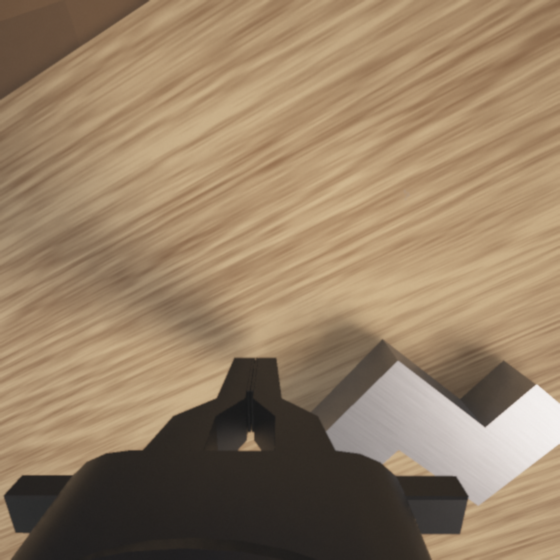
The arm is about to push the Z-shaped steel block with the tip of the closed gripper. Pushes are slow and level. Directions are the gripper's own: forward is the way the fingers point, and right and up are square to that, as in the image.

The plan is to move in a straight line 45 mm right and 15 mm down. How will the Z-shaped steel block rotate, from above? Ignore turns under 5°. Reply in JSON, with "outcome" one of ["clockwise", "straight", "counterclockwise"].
{"outcome": "straight"}

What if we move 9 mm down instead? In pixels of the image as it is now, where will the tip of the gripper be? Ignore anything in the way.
(256, 394)

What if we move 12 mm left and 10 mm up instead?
(224, 353)
